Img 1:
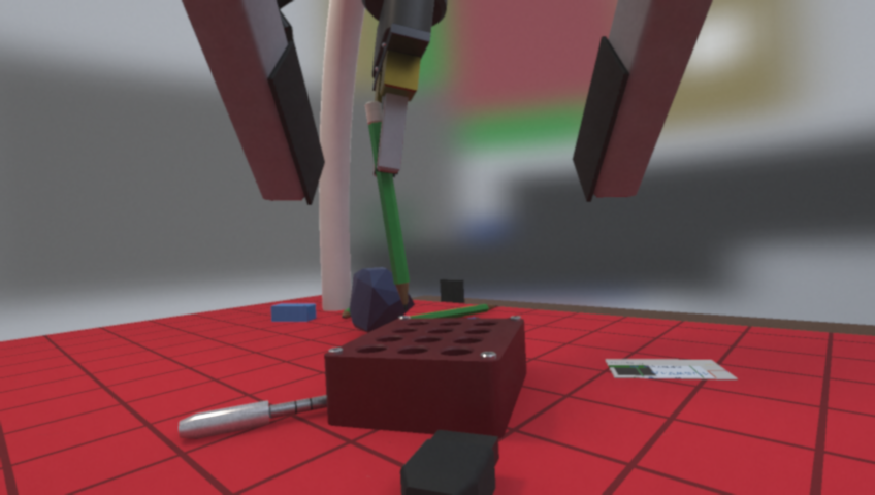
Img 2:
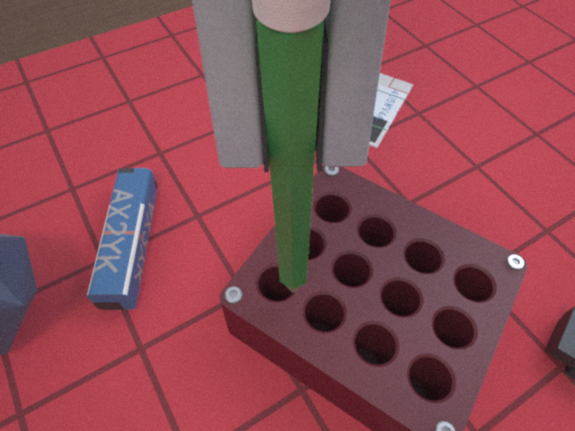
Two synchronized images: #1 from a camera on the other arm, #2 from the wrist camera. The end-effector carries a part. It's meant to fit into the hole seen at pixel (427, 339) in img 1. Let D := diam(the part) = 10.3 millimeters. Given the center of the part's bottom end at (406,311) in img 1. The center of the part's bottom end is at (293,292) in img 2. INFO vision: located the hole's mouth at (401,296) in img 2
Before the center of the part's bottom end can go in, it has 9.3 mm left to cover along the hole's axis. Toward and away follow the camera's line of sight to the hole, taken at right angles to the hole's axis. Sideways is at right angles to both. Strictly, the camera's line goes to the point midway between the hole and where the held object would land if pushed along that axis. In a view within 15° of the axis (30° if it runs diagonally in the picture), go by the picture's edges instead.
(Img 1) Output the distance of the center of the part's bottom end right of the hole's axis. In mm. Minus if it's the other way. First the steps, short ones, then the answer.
Leading end at (406,311), hole at (427,339)
Gap along the axis ≈ 9.3 mm
Pushed straight in, it lands at (407,325)
Its miss has a component of 19.5 px left
Scale that way ≈ 1.68 px/mm
Offset = 19.5 / 1.68 = 11.6 mm
So: -11.6

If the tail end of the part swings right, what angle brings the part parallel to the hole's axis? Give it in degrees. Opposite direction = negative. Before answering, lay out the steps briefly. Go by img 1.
Leading end at (406,311)
50 mm back along its center line: (394,234)
If it were straight, that would be at (402,233)
The difference has a component of 8.4 px left
At about 1.56 px/mm, that's 8.4 / 1.56 = 5.4 mm
Its tail end leans asin(5.4 / 50) = 6° that way, so its leading end points right
So: +6

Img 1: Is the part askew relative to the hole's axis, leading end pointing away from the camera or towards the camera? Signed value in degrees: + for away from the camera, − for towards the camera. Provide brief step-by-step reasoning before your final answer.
If it were straight, the part would be seen about 81° from end-on
It's seen about 82° from end-on
Its tail end leans 82 - 81 = 1° away from the camera, so its leading end points towards the camera
So: -1

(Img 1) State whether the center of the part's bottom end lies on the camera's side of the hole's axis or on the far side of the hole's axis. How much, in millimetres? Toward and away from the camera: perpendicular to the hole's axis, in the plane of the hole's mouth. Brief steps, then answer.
Img 1: leading end at (406,311), hole at (427,339)
Img 2: leading end at (293,292), hole at (401,296)
Let g be the gap along the axis, d the offset away from img 1's camera, and s the offset to the right in img 1
s ≈ -11.6 mm
In img 1 it looks 18.3 mm out along the axis: 0.98 g + 0.22 d + 0.01 s = 18.3
In img 2 it looks -34.5 mm across the axis (right is positive): -0.92 d - 0.38 s = -34.5
Solving: g = 9.3 mm, d = 42.3 mm
So: 42.3 mm to the far side
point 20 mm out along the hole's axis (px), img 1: (425,302)
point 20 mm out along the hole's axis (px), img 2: (414,274)
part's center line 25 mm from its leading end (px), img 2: (293,268)
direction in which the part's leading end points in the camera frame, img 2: [0.02, 0.47, 0.88]
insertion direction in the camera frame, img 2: [-0.02, 0.56, 0.83]
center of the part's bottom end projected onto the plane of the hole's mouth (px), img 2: (293,301)

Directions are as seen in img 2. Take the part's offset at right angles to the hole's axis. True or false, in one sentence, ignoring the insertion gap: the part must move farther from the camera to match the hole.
True, it must move farther from the camera.

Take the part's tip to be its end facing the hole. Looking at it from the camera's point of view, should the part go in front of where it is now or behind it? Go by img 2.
behind

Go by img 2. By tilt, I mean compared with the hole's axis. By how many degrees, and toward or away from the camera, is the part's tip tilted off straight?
6 degrees, away from the camera.
